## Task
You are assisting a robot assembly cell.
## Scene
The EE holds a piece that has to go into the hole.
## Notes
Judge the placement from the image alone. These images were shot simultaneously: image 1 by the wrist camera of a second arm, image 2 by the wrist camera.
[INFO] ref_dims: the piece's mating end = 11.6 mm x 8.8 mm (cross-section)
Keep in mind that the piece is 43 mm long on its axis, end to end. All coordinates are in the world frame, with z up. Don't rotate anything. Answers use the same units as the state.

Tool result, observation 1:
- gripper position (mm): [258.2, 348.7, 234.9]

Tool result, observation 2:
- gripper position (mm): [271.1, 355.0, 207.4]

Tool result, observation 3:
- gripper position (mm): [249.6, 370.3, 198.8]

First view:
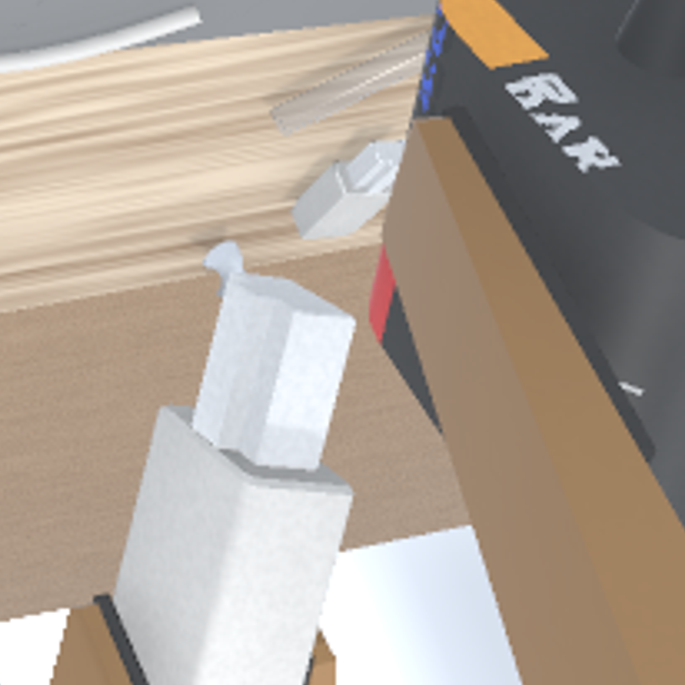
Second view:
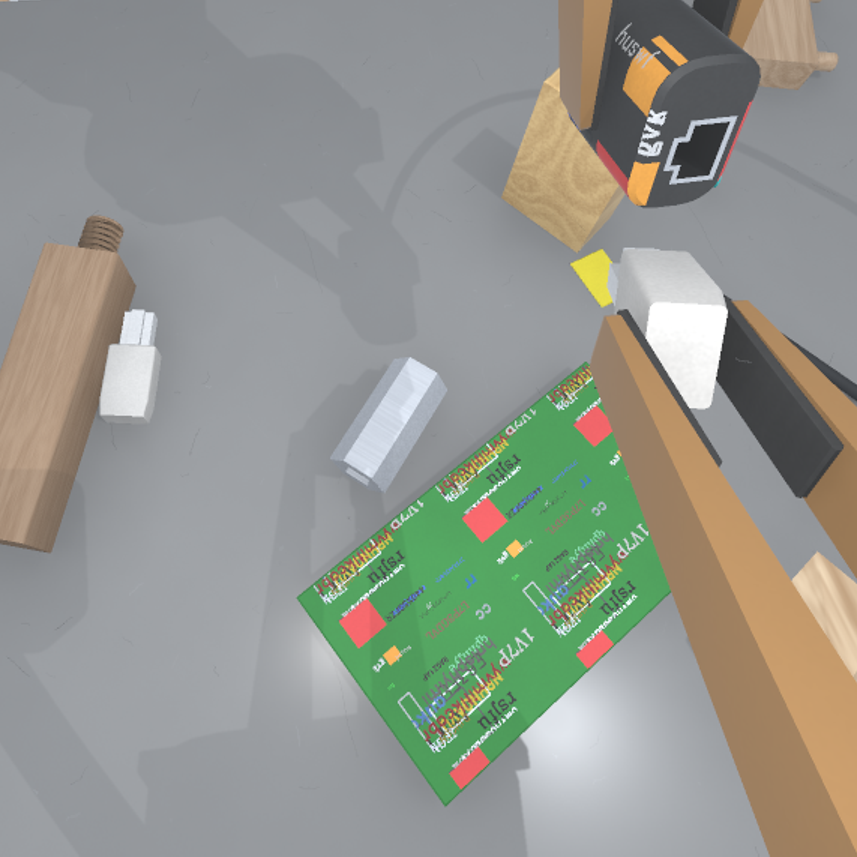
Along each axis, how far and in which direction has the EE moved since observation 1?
[-8.6, 21.6, -36.1]
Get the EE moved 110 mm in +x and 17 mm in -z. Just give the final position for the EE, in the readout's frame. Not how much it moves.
[359.6, 370.3, 181.8]
